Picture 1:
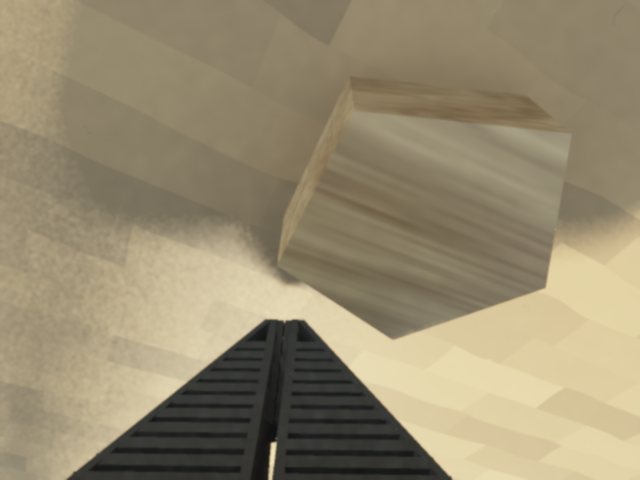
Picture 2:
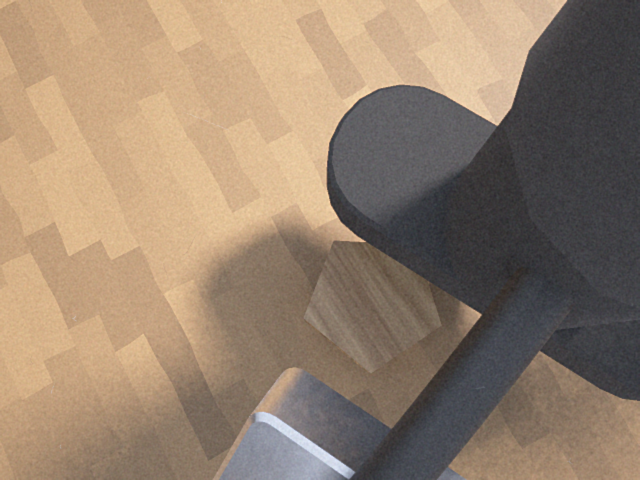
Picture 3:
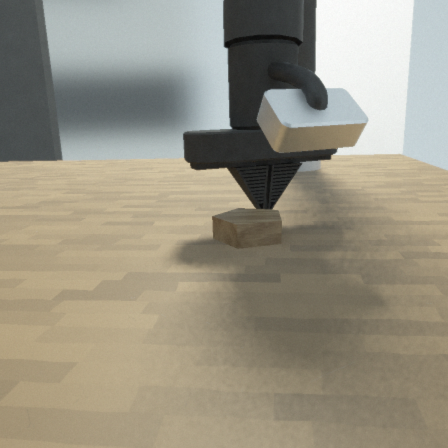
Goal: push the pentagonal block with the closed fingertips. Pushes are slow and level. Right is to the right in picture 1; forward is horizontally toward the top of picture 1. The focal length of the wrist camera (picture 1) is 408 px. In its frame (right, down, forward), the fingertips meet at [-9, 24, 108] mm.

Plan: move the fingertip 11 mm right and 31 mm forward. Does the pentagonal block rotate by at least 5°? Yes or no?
Yes
